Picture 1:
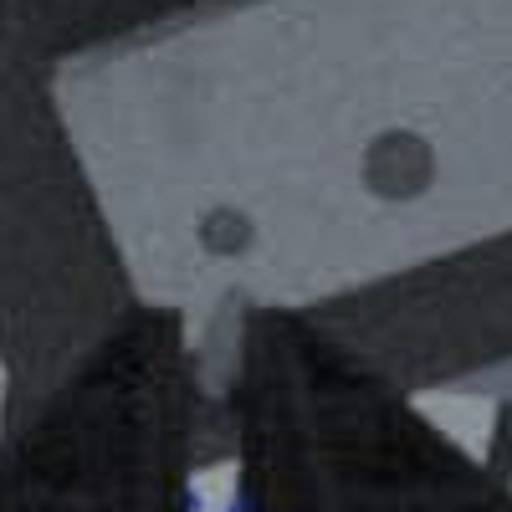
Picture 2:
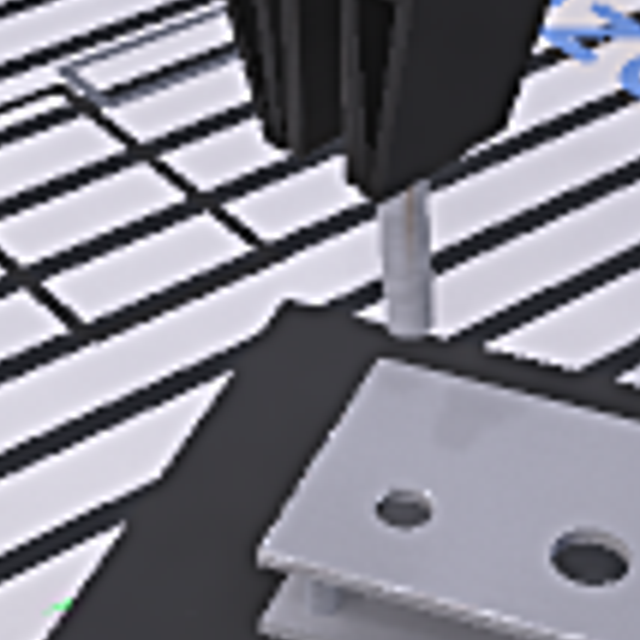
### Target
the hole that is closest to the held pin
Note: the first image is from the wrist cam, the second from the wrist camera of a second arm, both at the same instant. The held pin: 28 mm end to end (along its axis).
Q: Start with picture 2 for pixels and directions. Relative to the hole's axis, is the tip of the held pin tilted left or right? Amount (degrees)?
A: Right, 4 degrees
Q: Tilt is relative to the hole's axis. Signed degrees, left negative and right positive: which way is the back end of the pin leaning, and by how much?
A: -4°
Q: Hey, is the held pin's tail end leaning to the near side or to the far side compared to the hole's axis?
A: Far side
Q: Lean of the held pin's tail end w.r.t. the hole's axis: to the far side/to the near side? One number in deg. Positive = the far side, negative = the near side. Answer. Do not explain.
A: 7
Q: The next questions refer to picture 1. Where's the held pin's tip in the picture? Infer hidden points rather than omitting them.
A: [236, 304]
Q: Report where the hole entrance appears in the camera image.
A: [225, 232]
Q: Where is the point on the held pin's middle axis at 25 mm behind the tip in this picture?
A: [212, 401]
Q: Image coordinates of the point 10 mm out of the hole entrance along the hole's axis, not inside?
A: [230, 261]
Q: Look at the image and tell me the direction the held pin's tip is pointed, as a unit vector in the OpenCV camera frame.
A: [0.14, -0.21, 0.97]
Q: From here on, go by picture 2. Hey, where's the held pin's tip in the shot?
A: [411, 328]
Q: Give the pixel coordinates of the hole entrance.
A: [404, 507]
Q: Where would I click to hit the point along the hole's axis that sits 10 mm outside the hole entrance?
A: [405, 438]
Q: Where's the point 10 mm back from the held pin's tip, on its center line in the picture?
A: [405, 239]
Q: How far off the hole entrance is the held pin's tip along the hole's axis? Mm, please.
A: 24.2 mm
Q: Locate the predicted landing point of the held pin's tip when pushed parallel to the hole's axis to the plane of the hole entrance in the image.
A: [408, 504]
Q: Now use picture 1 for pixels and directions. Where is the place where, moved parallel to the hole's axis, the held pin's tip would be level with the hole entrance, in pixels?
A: [225, 227]
